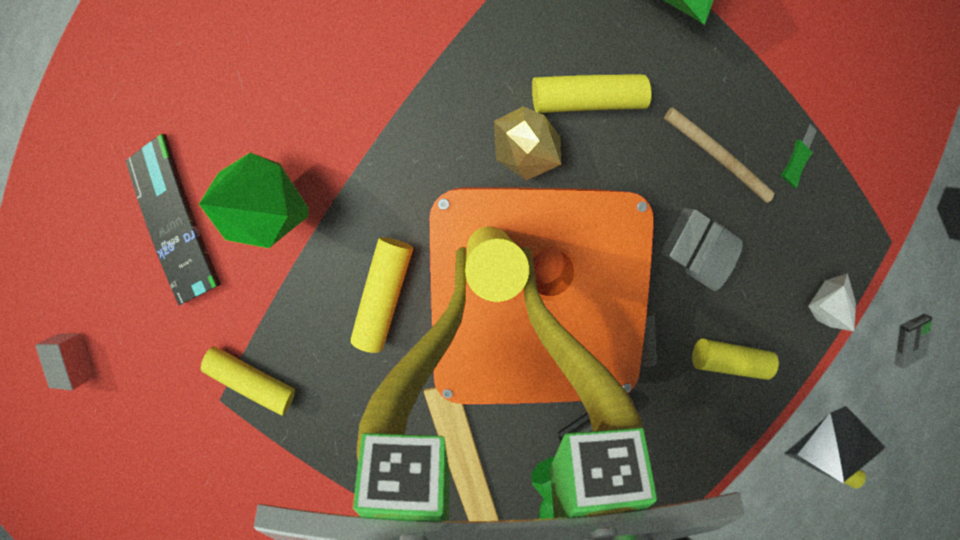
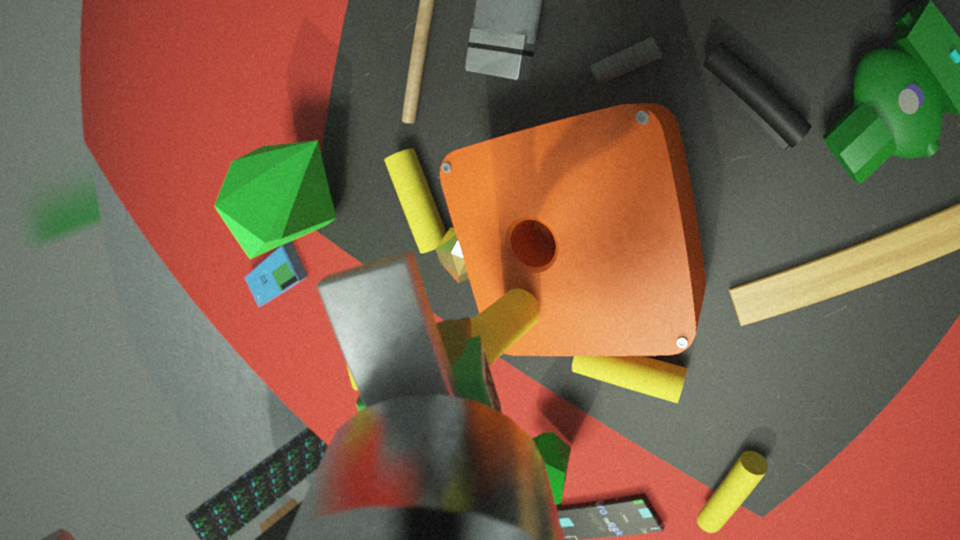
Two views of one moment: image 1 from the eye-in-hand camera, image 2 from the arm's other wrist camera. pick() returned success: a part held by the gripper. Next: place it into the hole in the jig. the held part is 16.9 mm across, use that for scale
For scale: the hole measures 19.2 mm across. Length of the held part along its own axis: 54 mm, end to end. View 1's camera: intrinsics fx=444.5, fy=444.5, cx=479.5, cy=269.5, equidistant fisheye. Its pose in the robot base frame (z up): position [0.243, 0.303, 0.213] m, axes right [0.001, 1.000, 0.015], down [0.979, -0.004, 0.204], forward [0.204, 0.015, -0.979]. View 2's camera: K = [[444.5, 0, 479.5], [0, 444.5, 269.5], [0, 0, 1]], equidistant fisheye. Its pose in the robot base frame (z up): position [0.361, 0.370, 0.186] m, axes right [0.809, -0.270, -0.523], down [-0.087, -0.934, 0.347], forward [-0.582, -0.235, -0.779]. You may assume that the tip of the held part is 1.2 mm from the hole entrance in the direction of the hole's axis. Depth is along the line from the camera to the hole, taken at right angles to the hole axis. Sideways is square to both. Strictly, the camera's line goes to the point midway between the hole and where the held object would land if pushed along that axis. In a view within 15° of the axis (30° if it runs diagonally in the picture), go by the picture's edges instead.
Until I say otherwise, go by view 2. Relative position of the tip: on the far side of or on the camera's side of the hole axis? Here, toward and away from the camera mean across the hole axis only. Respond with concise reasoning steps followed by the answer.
View 2: tip at [521, 307], hole at [530, 245]
View 1: tip at [489, 247], hole at [551, 274]
Let g be the gap along the axis, d the offset away from view 2's camera, and s the offset downward in view 2
s ≈ 16.6 mm
In view 2 it looks 17.5 mm out along the axis: 0.52 g + 0.85 d - 0.08 s = 17.5
In view 1 it looks -22.9 mm out along the axis: 0.27 g - 0.95 d - 0.18 s = -22.9
Solving: g = 1.3 mm, d = 21.3 mm
Answer: Far side
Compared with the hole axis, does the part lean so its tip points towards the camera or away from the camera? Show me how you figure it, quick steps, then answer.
Tip at [521, 307]
20 mm back along its center line: [494, 330]
If it were straight, that would be at [496, 330]
The difference has a component of 1.4 px away from the camera
At about 2.02 px/mm, that's 1.4 / 2.02 = 0.7 mm
Its rear end leans asin(0.7 / 20) = 2° that way, so its tip points towards the camera
Answer: Towards
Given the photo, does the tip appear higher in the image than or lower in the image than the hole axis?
Lower
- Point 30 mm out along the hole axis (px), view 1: [567, 293]
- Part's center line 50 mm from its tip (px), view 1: [496, 268]
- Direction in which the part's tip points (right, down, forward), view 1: [-0.02, -0.16, 0.99]
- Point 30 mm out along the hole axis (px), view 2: [491, 273]
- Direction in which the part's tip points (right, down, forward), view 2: [0.56, -0.35, 0.75]
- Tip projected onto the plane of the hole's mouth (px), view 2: [522, 306]
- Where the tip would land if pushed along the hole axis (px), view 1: [489, 247]
